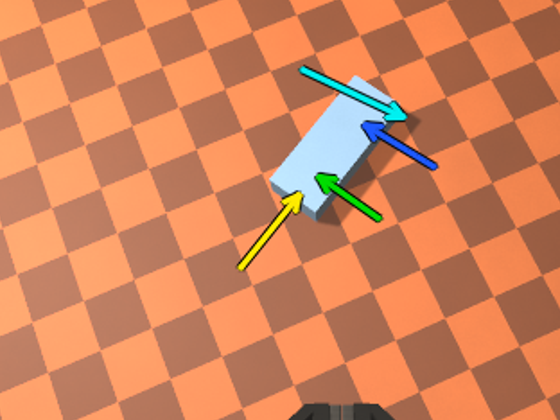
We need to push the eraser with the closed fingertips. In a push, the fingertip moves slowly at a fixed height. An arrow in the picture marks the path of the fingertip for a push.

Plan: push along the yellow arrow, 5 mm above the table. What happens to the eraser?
It slides along with almost no turn.
